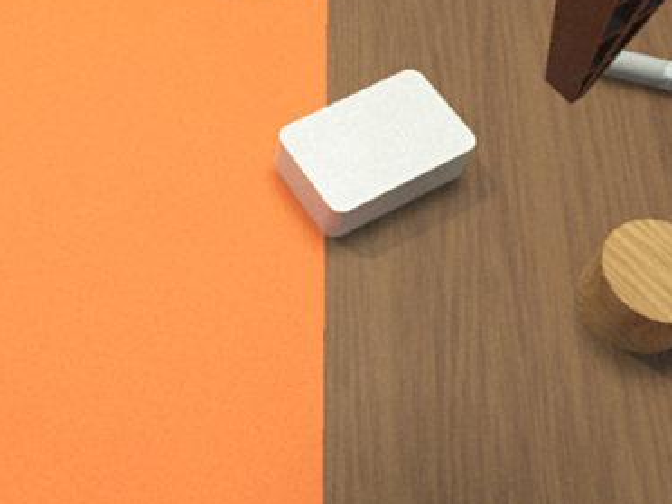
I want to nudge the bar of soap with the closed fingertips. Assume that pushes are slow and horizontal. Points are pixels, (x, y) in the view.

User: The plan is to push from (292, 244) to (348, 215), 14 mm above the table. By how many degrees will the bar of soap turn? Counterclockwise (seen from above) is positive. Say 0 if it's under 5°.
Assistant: 8
